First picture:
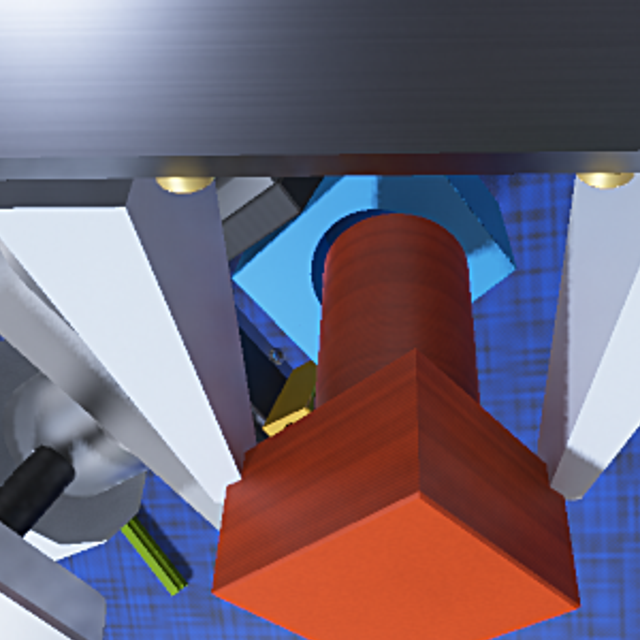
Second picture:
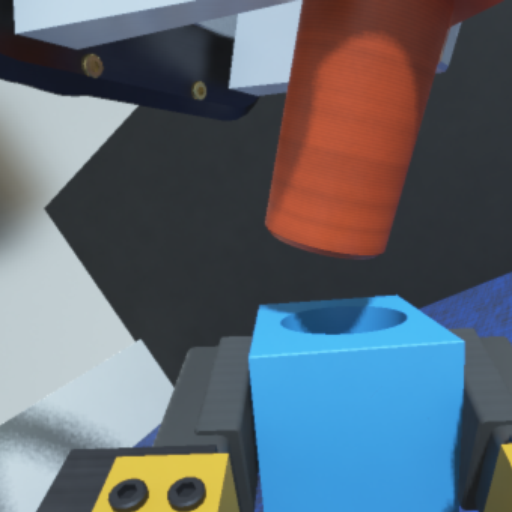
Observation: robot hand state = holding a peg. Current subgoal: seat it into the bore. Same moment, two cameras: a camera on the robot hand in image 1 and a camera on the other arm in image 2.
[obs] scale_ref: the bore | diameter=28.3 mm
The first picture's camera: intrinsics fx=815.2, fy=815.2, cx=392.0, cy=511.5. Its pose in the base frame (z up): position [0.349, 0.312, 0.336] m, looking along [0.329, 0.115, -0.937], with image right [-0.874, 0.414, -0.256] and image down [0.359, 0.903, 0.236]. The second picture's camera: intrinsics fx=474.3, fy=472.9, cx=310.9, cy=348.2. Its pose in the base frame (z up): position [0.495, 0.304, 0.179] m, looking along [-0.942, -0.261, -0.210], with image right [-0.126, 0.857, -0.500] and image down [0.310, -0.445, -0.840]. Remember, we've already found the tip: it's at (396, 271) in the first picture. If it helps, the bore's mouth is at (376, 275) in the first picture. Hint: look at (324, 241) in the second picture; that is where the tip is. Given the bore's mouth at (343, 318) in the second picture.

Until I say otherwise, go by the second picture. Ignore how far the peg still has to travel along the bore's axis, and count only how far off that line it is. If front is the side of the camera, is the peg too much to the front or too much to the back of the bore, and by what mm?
Too much to the back, 7.9 mm.

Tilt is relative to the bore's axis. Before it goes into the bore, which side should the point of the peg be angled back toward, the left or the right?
It should be angled back toward the right.

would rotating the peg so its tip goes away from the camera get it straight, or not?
no

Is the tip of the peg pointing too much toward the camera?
No

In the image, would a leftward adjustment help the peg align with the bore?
No

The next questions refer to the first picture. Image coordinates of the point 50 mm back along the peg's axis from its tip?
(398, 476)

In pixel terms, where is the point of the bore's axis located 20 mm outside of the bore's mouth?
(372, 313)

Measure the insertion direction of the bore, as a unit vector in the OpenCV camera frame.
[0.02, -0.61, 0.80]

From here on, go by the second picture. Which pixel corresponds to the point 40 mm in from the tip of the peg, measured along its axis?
(369, 41)

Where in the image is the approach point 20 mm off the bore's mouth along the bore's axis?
(339, 226)

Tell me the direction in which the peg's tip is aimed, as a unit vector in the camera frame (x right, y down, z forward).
[-0.21, 0.88, 0.43]

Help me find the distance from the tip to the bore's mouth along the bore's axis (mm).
16.7 mm

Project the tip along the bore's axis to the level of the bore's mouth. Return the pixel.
(327, 312)

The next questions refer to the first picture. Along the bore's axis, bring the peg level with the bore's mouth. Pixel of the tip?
(397, 241)
